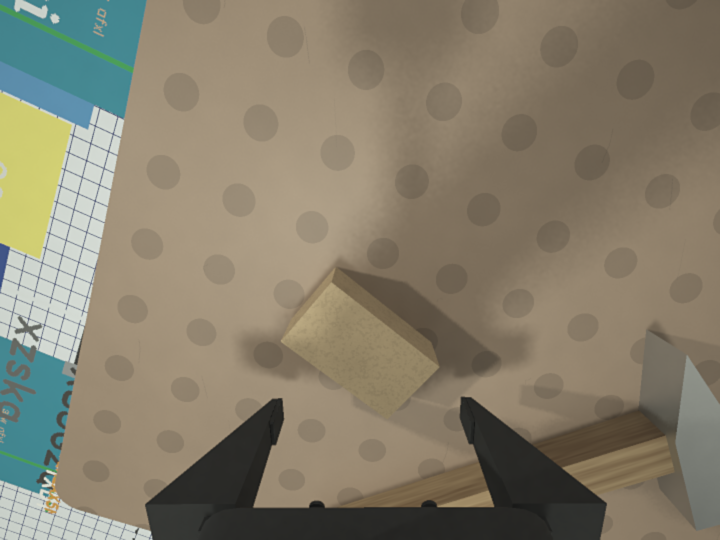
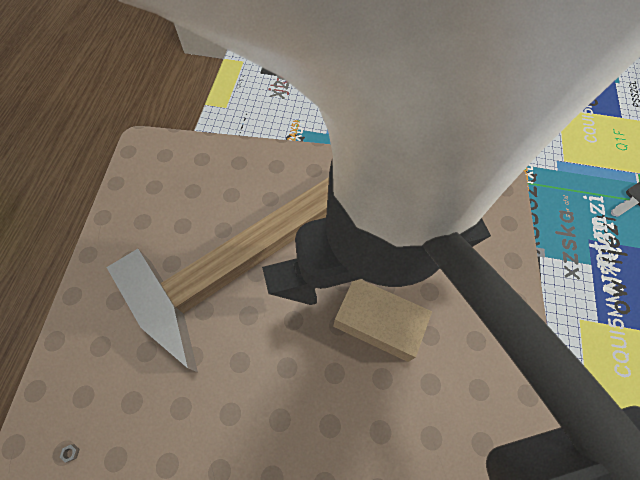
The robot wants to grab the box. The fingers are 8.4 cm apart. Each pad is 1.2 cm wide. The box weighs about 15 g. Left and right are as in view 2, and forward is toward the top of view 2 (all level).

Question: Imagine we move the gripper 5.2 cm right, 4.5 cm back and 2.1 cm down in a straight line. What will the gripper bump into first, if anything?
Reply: The box
